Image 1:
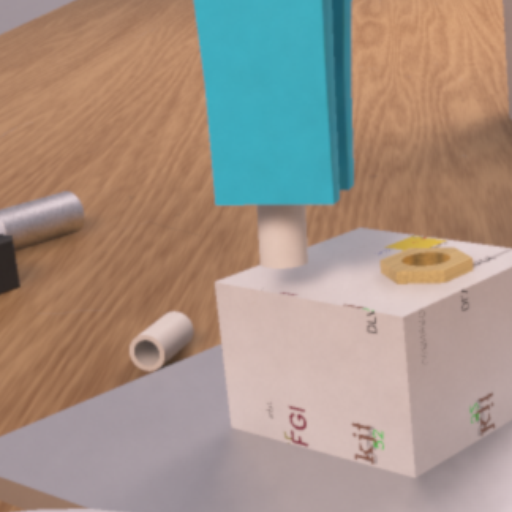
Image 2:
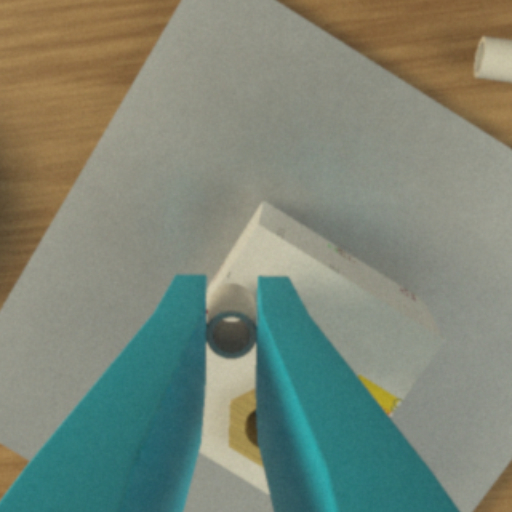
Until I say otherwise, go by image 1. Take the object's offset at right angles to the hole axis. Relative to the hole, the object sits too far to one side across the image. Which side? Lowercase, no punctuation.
left
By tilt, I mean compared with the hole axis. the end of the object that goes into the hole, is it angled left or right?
left
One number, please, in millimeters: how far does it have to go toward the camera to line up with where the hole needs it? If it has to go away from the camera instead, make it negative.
-2 mm
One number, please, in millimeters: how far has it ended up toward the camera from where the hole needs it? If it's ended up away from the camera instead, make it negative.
+2 mm
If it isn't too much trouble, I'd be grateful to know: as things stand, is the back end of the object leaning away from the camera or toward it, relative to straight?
Away
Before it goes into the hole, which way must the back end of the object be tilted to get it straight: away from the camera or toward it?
The back end must be tilted 3° toward the camera.
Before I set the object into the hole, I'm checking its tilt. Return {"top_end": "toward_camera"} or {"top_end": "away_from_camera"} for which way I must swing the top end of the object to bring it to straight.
{"top_end": "toward_camera"}
